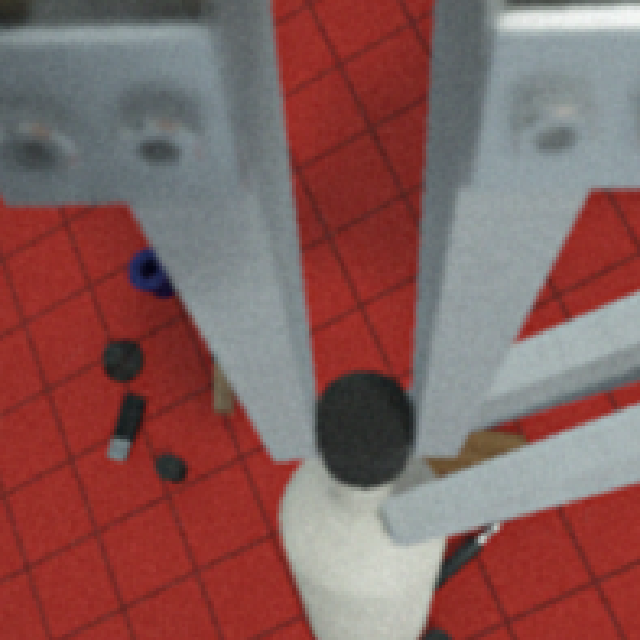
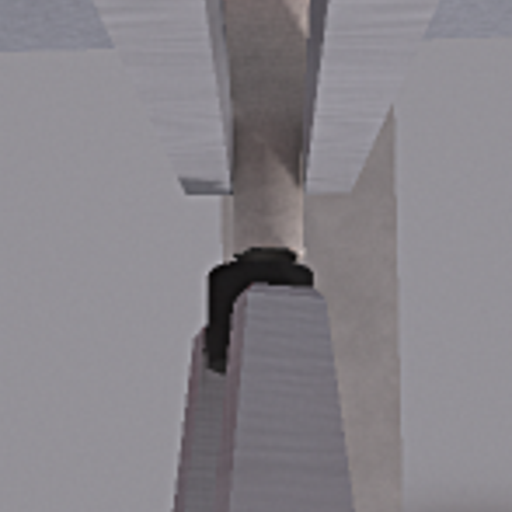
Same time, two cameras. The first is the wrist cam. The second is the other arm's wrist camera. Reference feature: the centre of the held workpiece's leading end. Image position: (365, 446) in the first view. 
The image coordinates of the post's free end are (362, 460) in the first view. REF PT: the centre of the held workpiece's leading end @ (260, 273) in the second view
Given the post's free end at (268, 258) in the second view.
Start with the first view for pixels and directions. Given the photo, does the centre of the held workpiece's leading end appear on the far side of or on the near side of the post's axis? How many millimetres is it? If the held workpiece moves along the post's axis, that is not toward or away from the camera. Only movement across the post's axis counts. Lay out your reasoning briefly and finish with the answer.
The first view: leading end at (365, 446), post at (362, 460)
The second view: leading end at (260, 273), post at (268, 258)
Let g be the gap along the axis, d the offset away from the first view's camera, and s the offset to the right in the first view
s ≈ 0.6 mm
In the first view it looks 2.2 mm out along the axis: 0.33 g + 0.94 d = 2.2
In the second view it looks 2.2 mm out along the axis: 0.96 g - 0.09 d - 0.28 s = 2.2
Solving: g = 2.6 mm, d = 1.4 mm
Answer: far side, 1.4 mm

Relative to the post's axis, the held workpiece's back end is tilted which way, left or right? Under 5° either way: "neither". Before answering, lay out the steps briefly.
Leading end at (365, 446)
10 mm back along its center line: (364, 424)
If it were straight, that would be at (364, 424)
The difference has a component of 0.0 px right
At about 6.52 px/mm, that's 0.0 / 6.52 = 0.0 mm
Its back end leans asin(0.0 / 10) = 0° that way
Answer: neither
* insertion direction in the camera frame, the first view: [0.02, 0.29, 0.96]
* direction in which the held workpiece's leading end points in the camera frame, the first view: [0.02, 0.29, 0.96]
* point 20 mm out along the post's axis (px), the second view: (270, 395)
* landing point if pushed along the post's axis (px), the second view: (260, 256)
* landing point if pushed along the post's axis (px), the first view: (365, 451)
